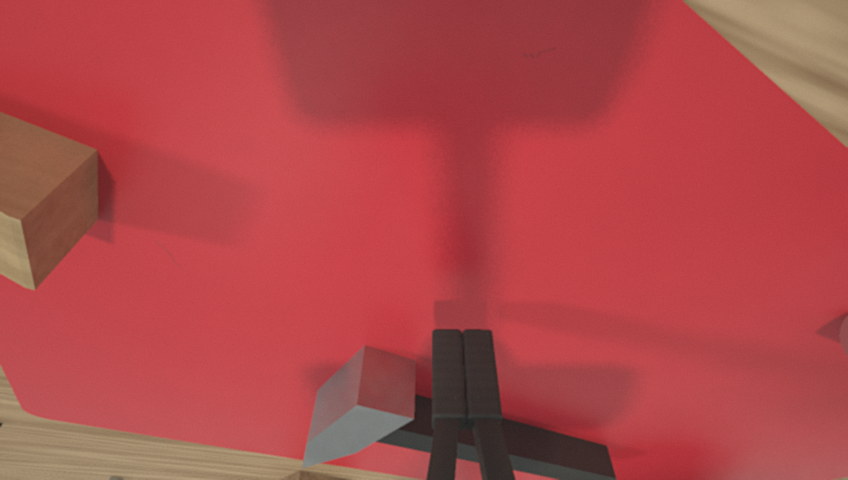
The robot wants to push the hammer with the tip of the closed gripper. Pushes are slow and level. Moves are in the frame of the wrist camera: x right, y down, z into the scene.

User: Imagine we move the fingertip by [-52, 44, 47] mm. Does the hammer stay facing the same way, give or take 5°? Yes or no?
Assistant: No
